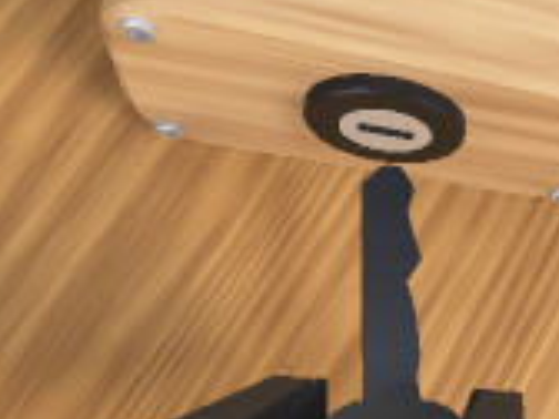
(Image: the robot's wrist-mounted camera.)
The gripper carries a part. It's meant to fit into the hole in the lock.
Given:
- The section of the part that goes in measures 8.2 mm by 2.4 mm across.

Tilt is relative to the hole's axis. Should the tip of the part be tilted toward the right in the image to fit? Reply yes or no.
yes
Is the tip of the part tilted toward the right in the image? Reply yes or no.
no
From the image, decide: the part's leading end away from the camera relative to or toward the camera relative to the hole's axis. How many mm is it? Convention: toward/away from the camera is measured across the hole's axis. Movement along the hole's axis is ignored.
toward, 9.8 mm
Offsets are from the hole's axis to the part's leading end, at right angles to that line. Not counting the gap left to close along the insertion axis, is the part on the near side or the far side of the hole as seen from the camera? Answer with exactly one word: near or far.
near
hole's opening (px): (385, 131)
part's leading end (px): (390, 168)
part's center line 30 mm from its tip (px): (393, 375)
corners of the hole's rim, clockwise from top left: (358, 122), (415, 132), (412, 140), (356, 130)
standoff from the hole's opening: 10.0 mm
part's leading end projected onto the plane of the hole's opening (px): (394, 102)
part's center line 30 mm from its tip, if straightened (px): (379, 375)
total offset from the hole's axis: 9.9 mm
